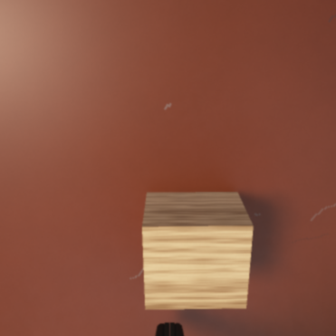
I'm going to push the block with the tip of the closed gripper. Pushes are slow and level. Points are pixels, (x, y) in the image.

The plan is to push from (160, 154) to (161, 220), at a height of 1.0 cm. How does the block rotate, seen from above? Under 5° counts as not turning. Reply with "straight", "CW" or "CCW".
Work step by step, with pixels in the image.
In the image, it goes mostly down.
The center of mass is at (193, 247). Projected to the push's height, it's at (193, 242).
The push's line passes left of the center of mass.
Pushing down, left of the center of mass, turns it counterclockwise.
Answer: CCW
